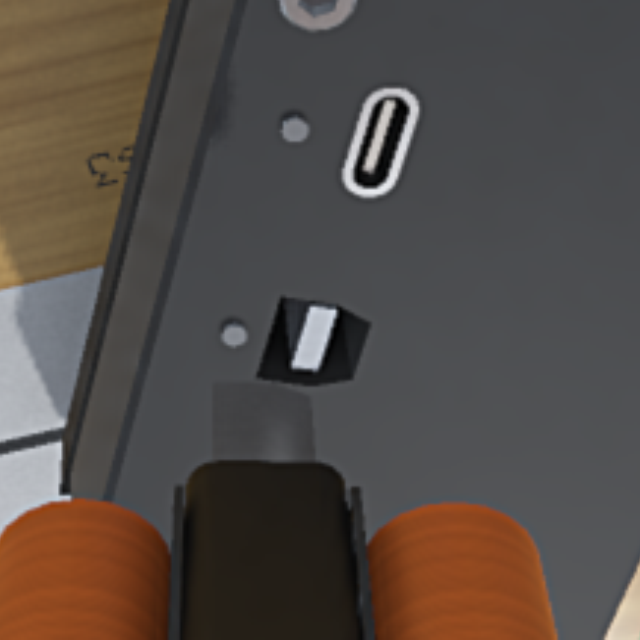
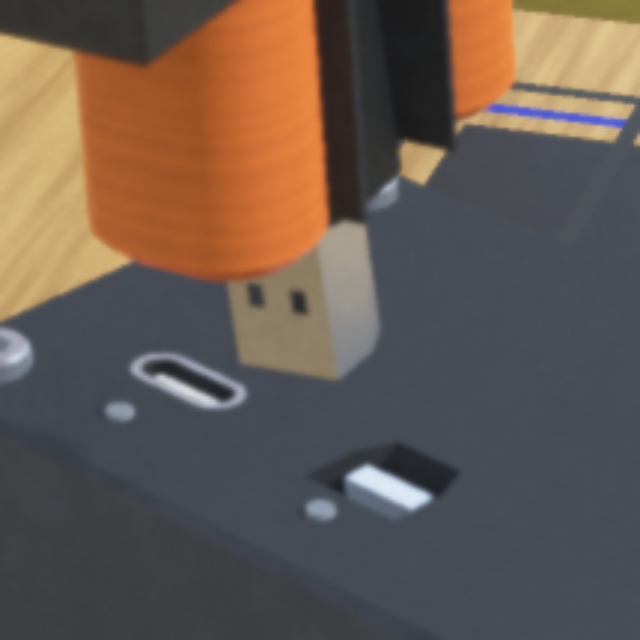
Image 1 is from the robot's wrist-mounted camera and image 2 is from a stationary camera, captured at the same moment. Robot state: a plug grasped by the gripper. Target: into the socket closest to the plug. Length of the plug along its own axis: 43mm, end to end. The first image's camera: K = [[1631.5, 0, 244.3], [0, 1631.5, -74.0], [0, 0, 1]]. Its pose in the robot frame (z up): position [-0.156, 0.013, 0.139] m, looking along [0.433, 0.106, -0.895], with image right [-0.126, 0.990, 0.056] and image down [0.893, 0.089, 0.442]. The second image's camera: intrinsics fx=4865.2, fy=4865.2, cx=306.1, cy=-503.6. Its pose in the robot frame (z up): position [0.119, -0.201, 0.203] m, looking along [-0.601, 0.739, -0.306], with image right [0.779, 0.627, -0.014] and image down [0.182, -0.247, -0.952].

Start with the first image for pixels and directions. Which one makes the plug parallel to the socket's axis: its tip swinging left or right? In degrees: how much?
2 deg left
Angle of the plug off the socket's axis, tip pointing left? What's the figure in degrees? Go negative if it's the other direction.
-2
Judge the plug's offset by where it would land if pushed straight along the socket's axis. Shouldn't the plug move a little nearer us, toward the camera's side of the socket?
No
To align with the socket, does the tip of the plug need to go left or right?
right
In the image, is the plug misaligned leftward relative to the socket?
Yes
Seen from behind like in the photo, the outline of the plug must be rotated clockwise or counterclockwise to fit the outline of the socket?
clockwise
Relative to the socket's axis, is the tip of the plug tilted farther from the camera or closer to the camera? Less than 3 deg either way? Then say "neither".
farther
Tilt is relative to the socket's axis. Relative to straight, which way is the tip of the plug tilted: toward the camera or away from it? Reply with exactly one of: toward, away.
away
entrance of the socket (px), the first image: x=315, y=345
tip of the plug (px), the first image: x=261, y=425
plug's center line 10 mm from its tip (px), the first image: x=263, y=514
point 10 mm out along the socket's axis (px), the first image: x=327, y=432
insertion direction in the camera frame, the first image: [-0.06, -0.44, 0.90]
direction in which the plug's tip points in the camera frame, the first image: [-0.01, -0.33, 0.94]
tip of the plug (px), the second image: x=318, y=350
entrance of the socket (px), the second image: x=389, y=477
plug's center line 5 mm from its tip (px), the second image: x=308, y=284
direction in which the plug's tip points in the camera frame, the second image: [0.14, 0.95, 0.28]
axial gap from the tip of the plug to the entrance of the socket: 11.5 mm
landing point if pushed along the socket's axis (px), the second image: x=320, y=500
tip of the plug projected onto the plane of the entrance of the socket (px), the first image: x=251, y=324
